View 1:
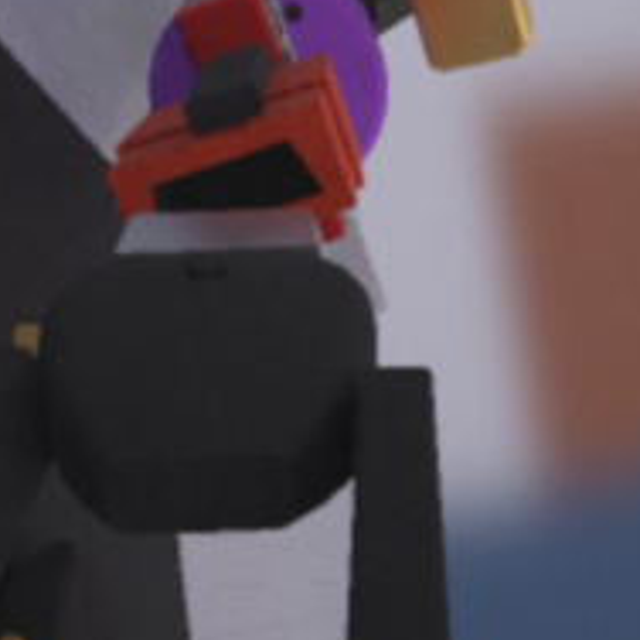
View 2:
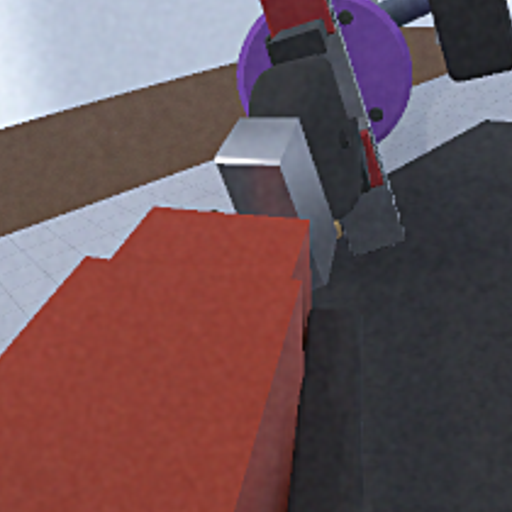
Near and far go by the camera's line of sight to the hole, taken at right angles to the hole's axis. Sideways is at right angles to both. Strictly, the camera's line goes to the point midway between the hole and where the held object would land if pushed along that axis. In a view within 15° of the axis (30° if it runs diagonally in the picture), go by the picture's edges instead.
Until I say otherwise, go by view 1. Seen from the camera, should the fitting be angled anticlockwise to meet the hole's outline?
Yes
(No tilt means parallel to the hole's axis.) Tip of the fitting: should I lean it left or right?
Right.
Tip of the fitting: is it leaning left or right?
Left.
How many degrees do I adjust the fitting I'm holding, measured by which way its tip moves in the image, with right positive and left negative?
3°
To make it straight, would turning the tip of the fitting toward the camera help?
Yes
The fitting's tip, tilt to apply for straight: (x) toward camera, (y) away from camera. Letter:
x
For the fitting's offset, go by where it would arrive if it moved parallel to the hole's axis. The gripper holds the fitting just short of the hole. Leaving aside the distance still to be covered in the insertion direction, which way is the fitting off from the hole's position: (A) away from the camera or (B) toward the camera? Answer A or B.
B
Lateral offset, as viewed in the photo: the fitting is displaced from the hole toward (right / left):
Right
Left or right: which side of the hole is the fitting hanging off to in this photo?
right
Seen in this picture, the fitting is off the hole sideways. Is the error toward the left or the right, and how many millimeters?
Toward the right, 1.9 mm
